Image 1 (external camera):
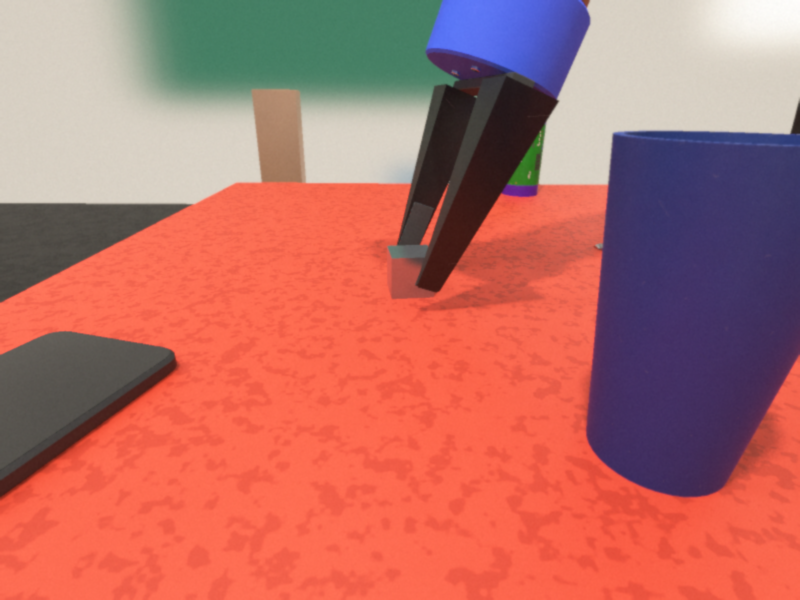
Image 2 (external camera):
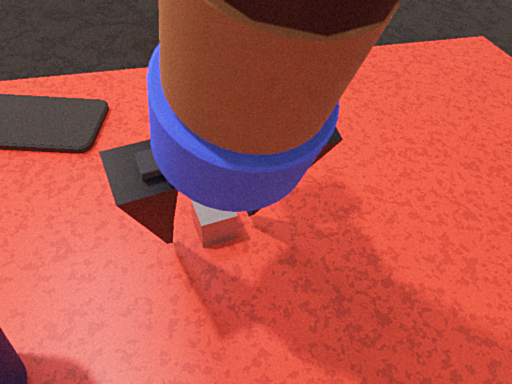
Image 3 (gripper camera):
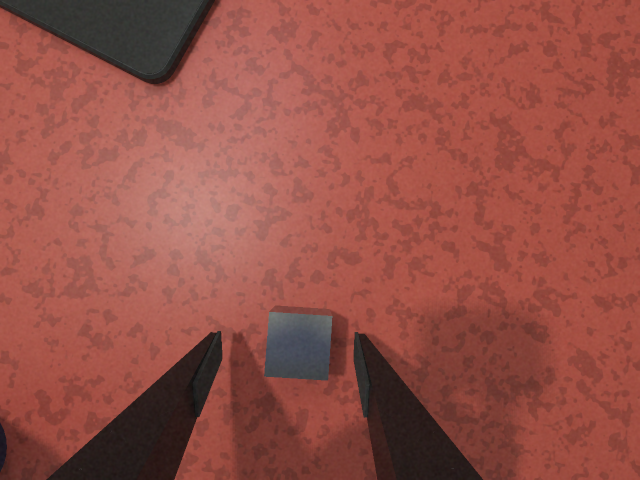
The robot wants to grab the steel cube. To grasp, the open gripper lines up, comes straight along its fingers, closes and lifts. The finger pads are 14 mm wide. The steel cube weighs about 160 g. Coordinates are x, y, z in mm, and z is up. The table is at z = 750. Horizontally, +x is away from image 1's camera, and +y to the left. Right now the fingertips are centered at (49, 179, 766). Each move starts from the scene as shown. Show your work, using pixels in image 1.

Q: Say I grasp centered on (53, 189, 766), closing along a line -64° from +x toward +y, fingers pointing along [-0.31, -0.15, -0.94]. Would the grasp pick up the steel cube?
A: Open fingertips: (355, 274) and (439, 262)
Their height above the table: 16 mm
Way in: clear.
The fingers overlap it by 15 mm from their tips.
Width at the pads: 30 mm
Once gripped, the pads press on it about 5° from head-on.
Weight: about 160 g
Center of mass: (409, 271)
The pads can hold that.
Answer: Yes.

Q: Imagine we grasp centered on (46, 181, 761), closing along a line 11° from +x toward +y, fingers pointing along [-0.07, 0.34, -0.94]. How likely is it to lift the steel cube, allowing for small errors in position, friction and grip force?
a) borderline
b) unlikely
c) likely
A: Open fingertips: (402, 264) and (422, 297)
Their height above the table: 11 mm
Way in: clear.
The fingers overlap it by 20 mm from their tips.
Width at the pads: 26 mm
Once gripped, the pads press on it head-on.
Weight: about 160 g
Center of mass: (409, 271)
The pads can hold that.
Answer: c

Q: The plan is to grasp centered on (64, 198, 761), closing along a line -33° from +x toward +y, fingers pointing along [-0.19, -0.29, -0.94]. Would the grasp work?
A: Open fingertips: (357, 283) and (408, 258)
Their height above the table: 11 mm
Way in: clear.
The fingers overlap it by 16 mm from their tips.
They meet a corner or a slope.
That's too steep for friction to hold.
Answer: No.

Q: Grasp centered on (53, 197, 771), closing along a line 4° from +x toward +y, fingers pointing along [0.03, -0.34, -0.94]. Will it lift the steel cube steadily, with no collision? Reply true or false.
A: Open fingertips: (384, 247) and (389, 277)
Their height above the table: 21 mm
Way in: clear.
The fingers overlap it by 6 mm from their tips.
Width at the pads: 26 mm
Once gripped, the pads press on it head-on.
Weight: about 160 g
Center of mass: (409, 271)
The pads can hold that.
Answer: true
